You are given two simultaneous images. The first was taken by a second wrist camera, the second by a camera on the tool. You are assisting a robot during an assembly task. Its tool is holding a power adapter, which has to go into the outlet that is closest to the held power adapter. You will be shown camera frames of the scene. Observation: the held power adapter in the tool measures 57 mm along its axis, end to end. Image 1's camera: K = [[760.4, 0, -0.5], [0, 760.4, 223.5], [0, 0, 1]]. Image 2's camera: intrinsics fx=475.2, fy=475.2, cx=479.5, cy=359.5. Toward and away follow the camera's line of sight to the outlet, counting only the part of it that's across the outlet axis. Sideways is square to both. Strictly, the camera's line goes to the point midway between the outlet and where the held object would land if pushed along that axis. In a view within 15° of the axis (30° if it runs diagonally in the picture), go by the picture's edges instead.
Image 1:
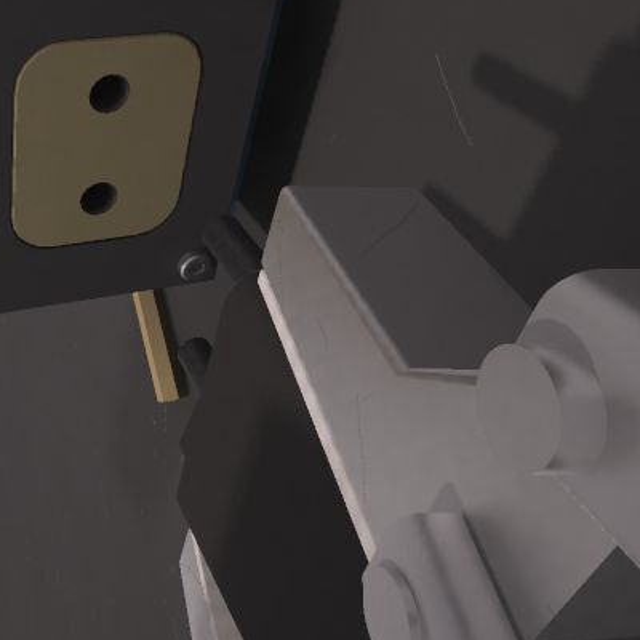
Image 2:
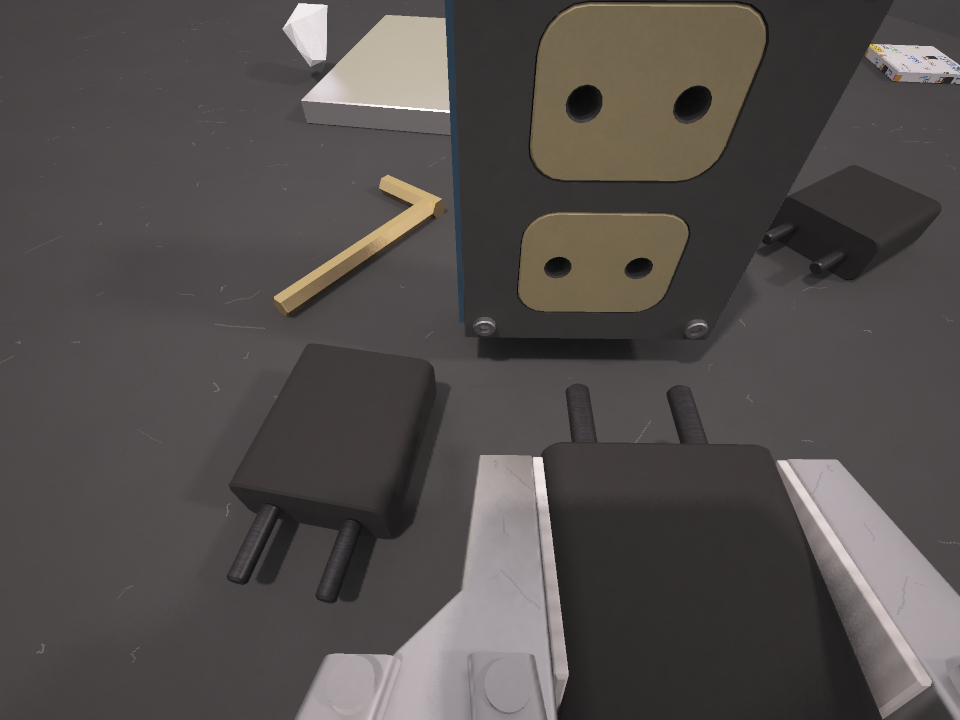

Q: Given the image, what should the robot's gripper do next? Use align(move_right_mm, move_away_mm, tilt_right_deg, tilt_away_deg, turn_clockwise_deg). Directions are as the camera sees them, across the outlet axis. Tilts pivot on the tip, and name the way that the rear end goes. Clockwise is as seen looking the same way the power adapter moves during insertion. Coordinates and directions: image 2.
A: align(-0.4, -0.3, 0, 0, 0)
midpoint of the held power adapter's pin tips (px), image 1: [204, 291]
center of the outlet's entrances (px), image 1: [104, 148]
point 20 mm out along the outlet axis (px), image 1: [153, 222]
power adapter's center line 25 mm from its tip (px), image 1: [319, 462]
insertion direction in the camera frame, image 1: [-0.23, -0.58, 0.78]
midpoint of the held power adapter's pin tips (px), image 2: [627, 389]
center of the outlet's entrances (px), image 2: [598, 268]
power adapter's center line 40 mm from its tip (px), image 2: [681, 629]
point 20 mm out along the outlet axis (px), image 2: [611, 330]
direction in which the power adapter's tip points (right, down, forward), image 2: [0.02, -0.77, 0.64]
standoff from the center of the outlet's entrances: 35.1 mm
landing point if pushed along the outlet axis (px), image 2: [600, 268]
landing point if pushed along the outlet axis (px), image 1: [105, 146]
